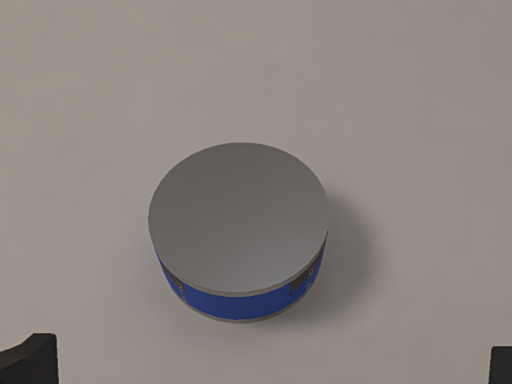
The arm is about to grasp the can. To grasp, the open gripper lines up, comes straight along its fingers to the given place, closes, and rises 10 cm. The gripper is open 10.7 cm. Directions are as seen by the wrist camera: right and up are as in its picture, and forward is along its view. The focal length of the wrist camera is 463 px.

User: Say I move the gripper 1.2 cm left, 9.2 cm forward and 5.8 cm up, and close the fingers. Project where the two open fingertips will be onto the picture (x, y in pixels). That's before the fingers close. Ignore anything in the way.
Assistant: (119, 158) and (358, 161)

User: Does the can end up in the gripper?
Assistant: No.
